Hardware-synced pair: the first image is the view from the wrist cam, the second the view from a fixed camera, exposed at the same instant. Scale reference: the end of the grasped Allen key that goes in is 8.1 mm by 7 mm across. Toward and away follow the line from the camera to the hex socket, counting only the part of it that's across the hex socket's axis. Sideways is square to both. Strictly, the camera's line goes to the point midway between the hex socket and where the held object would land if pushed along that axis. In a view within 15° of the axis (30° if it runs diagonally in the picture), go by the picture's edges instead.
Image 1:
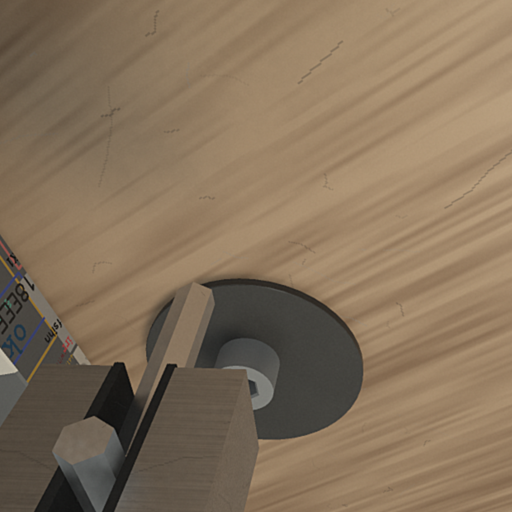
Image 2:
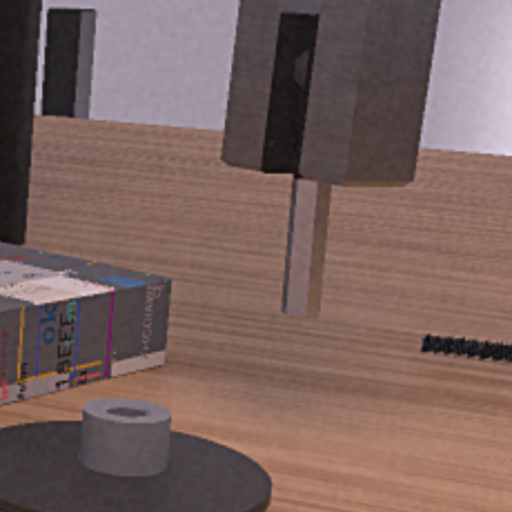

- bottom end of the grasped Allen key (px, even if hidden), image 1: (197, 295)
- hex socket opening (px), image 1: (241, 388)
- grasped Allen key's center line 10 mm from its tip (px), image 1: (185, 328)
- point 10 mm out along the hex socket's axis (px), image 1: (233, 417)
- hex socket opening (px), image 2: (127, 410)
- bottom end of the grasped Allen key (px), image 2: (299, 315)
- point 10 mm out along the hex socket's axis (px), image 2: (131, 360)
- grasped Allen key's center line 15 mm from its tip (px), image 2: (306, 244)
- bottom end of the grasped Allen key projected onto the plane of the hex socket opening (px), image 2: (291, 386)
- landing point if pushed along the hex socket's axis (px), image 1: (214, 252)
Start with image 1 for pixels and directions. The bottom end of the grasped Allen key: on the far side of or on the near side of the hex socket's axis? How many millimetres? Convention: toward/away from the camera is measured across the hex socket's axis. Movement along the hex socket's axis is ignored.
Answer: 41.4 mm to the near side
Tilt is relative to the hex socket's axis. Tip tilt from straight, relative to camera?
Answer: 1.9° toward the camera.
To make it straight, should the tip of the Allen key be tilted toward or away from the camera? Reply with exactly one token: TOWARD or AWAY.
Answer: AWAY
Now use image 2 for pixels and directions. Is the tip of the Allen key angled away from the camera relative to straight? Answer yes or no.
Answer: yes
